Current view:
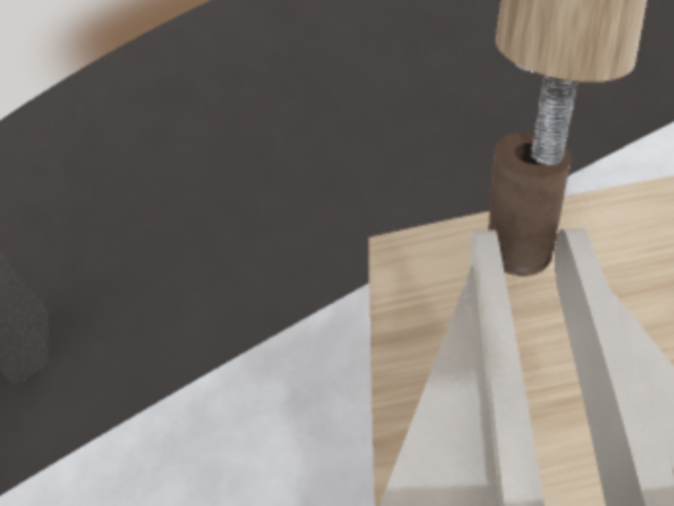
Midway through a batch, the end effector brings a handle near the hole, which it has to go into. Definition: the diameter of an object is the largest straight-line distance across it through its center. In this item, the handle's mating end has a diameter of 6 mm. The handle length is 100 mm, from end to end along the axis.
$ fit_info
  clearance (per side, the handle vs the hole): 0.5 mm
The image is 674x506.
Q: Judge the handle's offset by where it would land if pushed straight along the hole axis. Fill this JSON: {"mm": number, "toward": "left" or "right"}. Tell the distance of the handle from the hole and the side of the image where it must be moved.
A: {"mm": 2.6, "toward": "left"}
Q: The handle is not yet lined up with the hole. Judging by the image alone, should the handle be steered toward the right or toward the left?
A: Toward the left
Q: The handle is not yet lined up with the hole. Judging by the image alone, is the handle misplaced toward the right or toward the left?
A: Toward the right
